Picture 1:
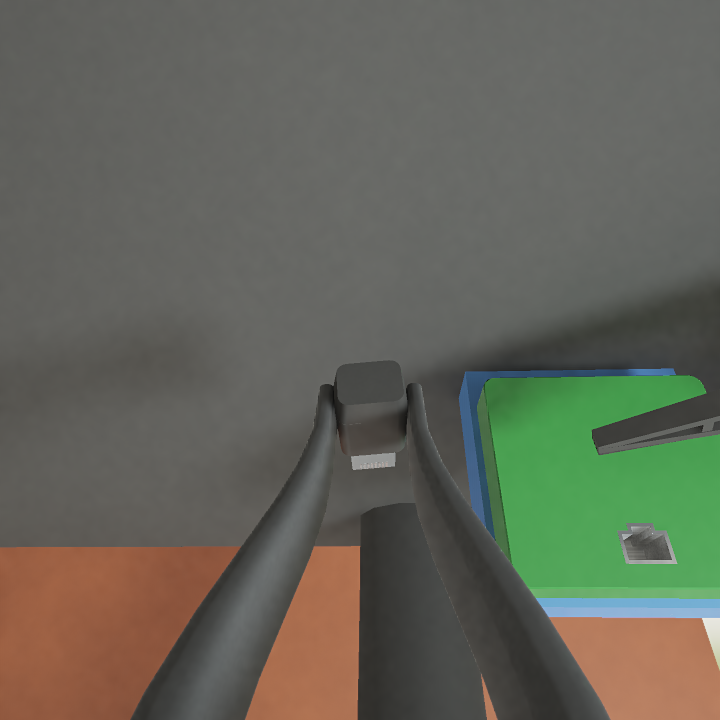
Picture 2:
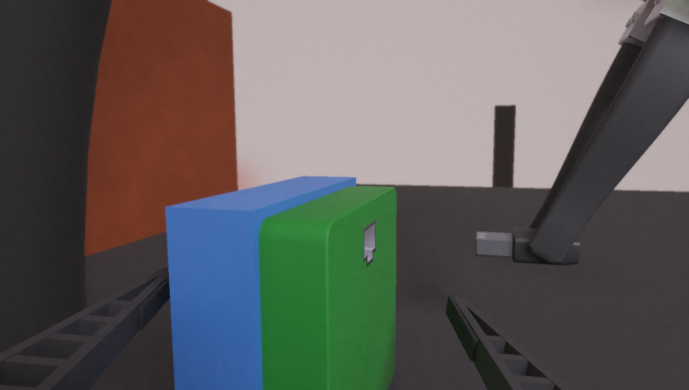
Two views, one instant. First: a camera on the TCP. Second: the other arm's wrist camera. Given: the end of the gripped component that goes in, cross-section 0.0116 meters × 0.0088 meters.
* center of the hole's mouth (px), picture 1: (646, 546)
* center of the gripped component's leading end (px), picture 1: (372, 457)
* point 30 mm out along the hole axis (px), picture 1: (698, 516)
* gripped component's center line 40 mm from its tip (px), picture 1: (369, 382)
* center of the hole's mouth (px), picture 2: (369, 240)
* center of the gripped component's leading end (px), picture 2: (476, 242)
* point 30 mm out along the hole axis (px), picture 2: (477, 246)
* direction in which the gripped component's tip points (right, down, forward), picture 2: [-0.96, -0.03, 0.28]
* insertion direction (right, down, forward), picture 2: [-0.96, -0.03, 0.28]
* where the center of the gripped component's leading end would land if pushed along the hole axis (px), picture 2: (412, 238)
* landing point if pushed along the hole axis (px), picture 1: (374, 491)
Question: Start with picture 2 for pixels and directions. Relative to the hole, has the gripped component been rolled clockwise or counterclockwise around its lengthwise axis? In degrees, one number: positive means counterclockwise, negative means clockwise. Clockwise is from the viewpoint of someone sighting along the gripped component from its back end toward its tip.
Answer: 5
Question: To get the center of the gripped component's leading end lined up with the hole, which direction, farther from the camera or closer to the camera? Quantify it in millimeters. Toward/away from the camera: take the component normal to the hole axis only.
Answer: closer, 83 mm
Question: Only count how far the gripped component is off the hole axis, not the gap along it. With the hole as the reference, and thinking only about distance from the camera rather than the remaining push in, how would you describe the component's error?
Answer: Further from the camera than the target
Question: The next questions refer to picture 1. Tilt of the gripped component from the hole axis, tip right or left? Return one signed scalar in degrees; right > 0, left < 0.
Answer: 0
